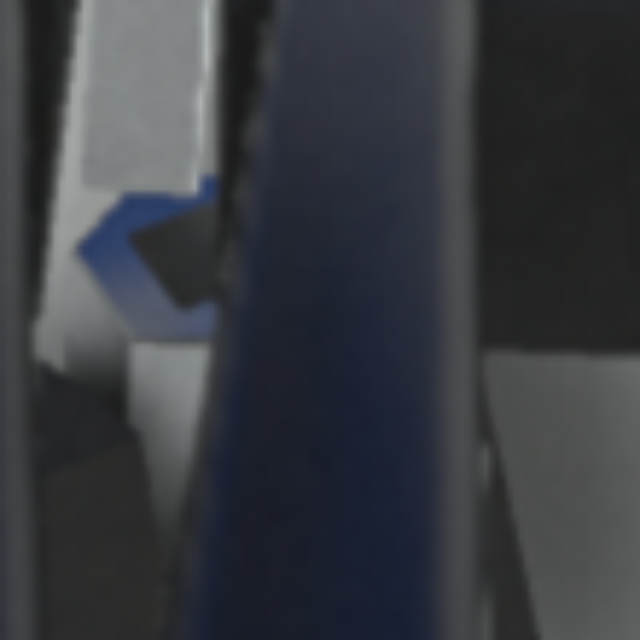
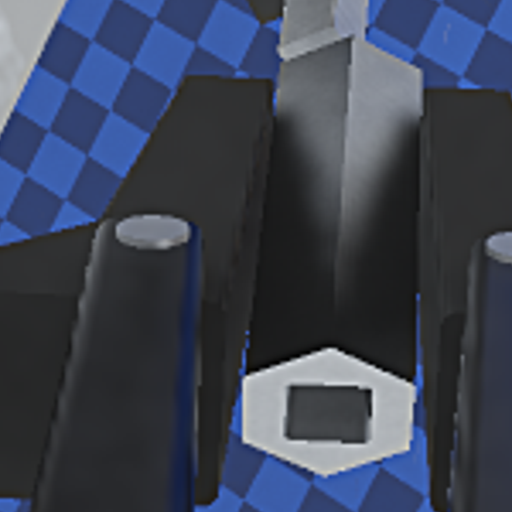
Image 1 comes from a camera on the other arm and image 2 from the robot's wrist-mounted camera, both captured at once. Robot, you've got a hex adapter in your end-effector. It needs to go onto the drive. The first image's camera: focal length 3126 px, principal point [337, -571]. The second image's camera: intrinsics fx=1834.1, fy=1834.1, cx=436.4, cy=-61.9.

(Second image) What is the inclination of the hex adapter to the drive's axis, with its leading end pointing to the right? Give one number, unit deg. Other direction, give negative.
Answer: -1
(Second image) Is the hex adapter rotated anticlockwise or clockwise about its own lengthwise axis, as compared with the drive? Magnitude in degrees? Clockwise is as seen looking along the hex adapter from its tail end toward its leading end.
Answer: 31° clockwise
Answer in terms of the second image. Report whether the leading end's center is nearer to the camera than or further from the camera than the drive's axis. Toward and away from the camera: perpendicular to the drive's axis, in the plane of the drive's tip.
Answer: Nearer
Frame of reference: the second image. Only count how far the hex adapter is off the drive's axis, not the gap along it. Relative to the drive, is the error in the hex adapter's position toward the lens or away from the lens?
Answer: Toward the lens
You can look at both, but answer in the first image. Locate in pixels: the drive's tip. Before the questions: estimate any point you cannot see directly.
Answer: [142, 151]
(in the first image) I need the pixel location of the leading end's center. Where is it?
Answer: [203, 253]
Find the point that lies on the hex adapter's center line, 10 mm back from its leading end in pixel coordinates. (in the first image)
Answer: [194, 378]
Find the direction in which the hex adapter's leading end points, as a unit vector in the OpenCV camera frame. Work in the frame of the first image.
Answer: [0.07, -0.86, -0.51]
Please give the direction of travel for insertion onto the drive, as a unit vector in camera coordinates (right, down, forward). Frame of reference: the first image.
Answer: [0.07, -0.87, -0.49]
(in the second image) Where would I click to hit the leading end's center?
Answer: [349, 95]
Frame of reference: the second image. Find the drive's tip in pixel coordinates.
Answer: [320, 60]
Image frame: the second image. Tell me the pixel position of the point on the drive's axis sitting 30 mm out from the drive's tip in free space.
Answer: [295, 283]
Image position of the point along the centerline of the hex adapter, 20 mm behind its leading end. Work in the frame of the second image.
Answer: [339, 249]
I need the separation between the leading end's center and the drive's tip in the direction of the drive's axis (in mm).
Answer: 7.3
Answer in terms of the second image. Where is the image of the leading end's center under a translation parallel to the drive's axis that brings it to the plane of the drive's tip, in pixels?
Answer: [353, 47]
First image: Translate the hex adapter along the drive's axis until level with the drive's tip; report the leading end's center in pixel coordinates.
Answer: [210, 155]
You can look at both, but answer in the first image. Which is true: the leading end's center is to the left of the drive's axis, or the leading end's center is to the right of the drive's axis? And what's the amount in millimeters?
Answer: 3.8 mm right
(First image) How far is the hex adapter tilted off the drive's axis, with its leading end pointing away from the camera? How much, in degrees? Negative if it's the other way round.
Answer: -1
